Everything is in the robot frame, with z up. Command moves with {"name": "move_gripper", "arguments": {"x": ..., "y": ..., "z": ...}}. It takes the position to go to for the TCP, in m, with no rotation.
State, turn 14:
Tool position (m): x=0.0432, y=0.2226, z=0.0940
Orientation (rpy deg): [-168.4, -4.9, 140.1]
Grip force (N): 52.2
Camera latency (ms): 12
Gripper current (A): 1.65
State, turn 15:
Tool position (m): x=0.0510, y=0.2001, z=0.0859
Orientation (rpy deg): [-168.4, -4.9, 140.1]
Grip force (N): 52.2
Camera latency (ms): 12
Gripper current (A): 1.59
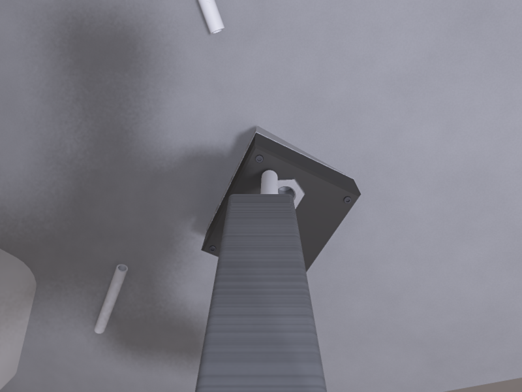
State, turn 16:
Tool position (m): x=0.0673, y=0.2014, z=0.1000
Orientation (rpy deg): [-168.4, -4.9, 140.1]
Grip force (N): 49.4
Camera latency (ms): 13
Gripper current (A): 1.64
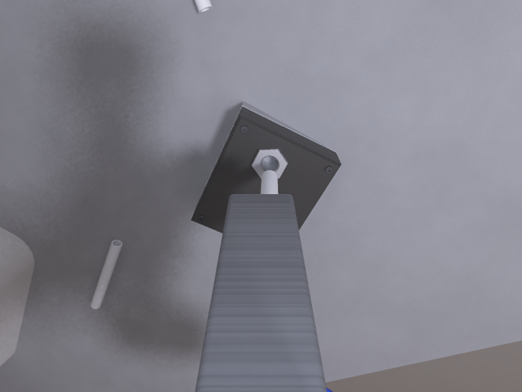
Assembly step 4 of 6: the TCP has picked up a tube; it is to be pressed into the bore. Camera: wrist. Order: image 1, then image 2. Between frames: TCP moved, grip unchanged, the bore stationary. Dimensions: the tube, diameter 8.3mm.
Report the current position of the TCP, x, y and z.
x=0.0673, y=0.2014, z=0.1000
